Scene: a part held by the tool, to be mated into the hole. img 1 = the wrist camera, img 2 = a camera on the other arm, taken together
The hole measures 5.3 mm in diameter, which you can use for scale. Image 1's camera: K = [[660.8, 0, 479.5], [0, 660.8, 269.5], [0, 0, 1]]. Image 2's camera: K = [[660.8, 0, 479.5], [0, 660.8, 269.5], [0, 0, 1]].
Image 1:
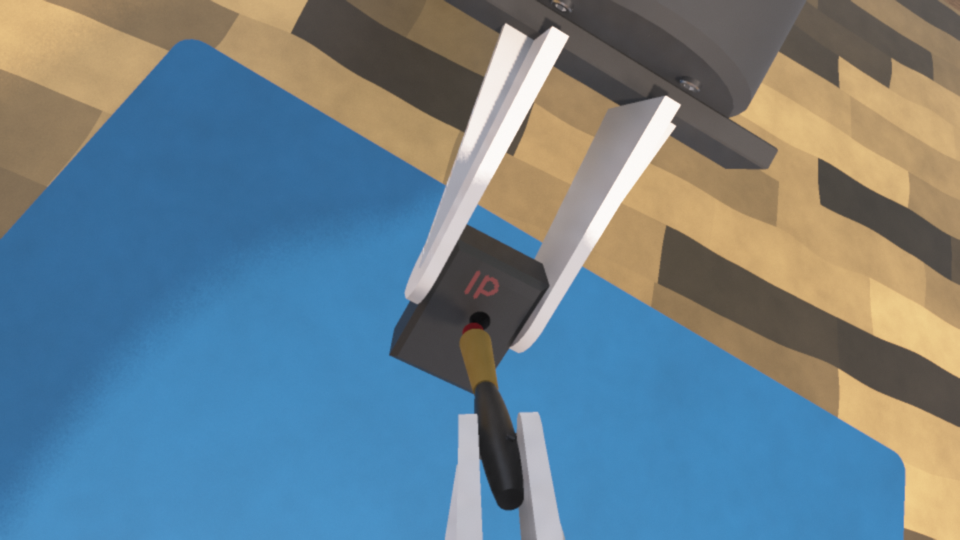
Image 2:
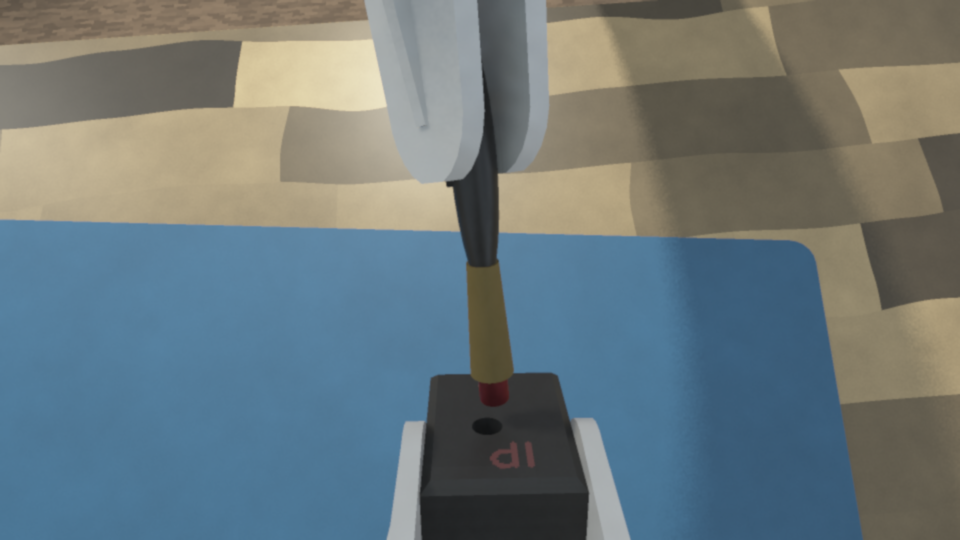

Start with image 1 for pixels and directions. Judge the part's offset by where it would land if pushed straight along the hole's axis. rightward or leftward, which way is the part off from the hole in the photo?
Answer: leftward

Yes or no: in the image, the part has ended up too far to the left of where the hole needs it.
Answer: Yes

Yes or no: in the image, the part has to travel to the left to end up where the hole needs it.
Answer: No

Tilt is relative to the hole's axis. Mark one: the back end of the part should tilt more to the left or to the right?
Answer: left

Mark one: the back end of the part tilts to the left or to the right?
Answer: right
